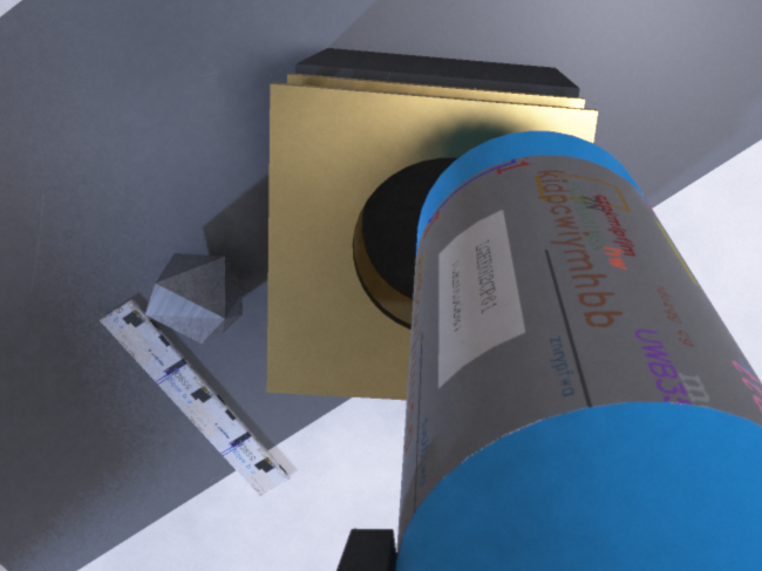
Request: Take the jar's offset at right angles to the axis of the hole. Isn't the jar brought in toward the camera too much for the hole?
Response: Yes
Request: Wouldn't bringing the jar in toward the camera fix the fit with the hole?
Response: No
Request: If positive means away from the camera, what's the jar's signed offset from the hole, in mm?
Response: -16 mm
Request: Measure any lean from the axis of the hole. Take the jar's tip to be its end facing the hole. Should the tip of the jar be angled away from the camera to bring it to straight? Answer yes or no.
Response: yes
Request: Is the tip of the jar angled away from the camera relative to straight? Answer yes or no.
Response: no
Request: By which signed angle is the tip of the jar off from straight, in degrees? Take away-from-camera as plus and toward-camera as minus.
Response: -9°
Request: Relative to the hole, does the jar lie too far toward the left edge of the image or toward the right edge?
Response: It lies too far toward the right edge.
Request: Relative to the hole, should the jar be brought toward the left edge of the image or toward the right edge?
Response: It should be brought toward the left edge.
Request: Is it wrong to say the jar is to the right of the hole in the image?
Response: No
